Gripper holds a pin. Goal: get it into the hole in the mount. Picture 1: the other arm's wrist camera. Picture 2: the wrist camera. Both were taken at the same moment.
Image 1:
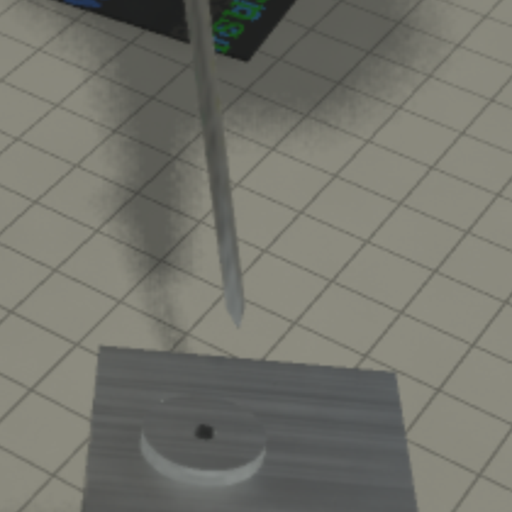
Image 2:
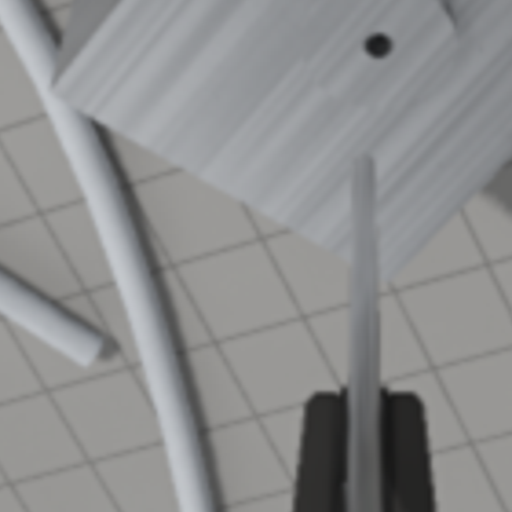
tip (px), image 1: (238, 327)
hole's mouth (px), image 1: (204, 432)
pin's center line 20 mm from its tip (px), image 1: (221, 197)
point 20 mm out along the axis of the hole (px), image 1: (227, 300)
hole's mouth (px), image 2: (378, 45)
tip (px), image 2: (364, 153)
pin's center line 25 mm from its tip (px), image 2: (364, 257)
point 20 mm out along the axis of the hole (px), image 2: (380, 165)
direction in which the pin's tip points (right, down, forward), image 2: [0.00, -0.20, 0.98]
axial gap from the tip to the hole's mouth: 16.7 mm
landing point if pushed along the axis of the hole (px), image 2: (364, 54)
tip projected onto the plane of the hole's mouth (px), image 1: (218, 436)
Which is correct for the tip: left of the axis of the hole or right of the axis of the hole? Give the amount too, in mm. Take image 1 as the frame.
1.9 mm right
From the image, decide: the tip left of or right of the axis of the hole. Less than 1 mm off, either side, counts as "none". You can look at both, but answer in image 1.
right
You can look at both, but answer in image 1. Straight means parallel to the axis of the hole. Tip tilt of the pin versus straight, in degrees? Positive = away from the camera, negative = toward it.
+12°
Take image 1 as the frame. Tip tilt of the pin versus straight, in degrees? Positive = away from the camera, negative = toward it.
+12°
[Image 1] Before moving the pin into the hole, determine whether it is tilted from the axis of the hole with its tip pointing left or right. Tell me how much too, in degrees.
13° right
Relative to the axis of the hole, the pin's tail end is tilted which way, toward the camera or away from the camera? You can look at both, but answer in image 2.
toward
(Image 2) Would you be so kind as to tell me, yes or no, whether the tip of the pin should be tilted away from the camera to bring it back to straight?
No
